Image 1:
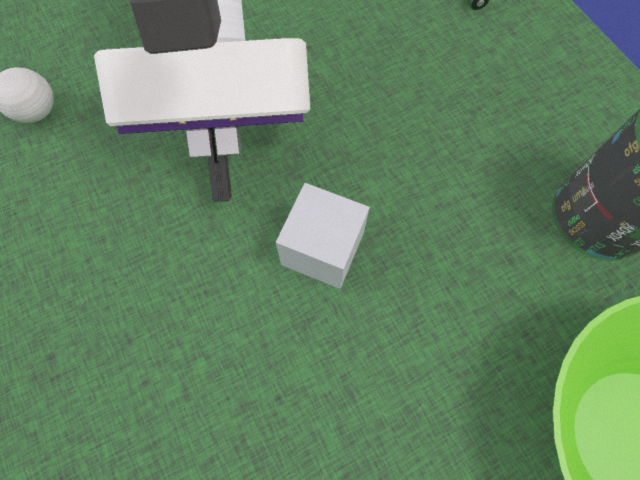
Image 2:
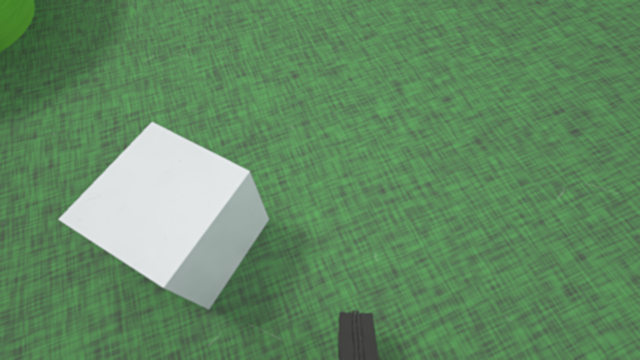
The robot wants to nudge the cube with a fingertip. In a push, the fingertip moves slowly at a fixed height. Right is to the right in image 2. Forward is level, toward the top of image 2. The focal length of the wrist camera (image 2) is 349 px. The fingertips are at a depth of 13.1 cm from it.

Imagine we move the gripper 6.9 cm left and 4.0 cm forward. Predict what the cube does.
It slides along with almost no turn.

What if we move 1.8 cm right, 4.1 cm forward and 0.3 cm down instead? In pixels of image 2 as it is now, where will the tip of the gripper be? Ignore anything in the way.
[390, 225]

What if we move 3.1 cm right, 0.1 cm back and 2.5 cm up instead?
[461, 318]
